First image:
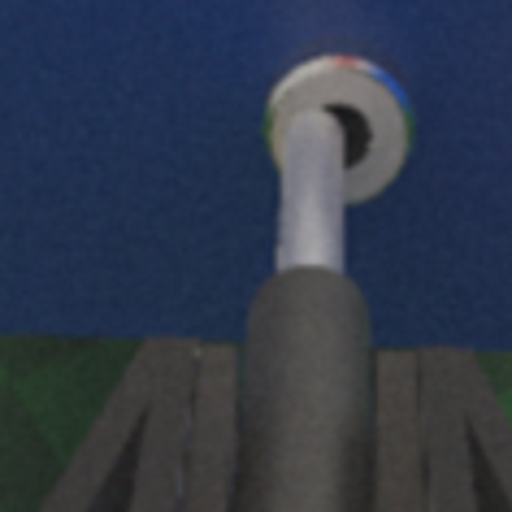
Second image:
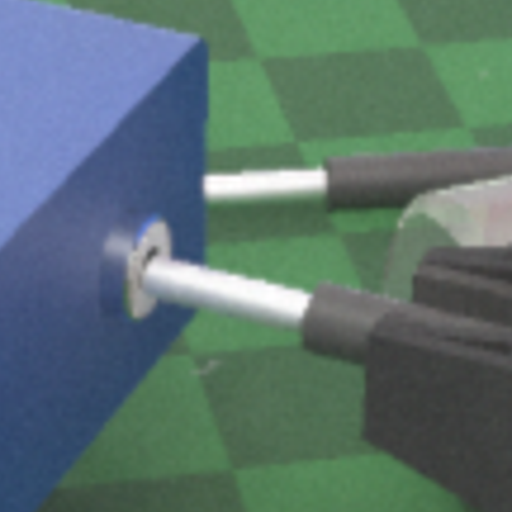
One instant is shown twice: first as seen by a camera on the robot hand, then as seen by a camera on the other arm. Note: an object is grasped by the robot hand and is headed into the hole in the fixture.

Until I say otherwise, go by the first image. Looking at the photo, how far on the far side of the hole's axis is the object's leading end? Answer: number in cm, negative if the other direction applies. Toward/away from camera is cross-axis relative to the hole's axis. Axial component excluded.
-0.05
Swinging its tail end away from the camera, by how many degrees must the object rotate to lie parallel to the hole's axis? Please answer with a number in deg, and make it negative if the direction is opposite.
0
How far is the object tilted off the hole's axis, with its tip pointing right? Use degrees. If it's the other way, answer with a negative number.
0
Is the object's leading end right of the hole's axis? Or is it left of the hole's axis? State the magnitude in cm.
0.17 cm left
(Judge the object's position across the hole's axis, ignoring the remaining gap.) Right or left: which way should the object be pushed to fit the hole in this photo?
It should be pushed to the right.
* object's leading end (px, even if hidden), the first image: [314, 133]
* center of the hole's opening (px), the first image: [339, 136]
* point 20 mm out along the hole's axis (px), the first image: [338, 353]
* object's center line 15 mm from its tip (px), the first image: [309, 287]
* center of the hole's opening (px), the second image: [149, 269]
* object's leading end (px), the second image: [147, 274]
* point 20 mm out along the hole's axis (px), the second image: [334, 316]
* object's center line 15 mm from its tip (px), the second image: [286, 309]
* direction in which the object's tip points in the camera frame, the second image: [-0.92, -0.28, 0.27]
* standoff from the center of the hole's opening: 0.06 cm
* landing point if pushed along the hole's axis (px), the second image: [142, 273]
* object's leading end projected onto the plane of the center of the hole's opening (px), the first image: [314, 128]
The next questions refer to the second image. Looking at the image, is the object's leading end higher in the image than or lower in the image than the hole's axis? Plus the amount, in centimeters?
0.06 cm lower
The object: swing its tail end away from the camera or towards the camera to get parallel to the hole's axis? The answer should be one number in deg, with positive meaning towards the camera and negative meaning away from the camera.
0
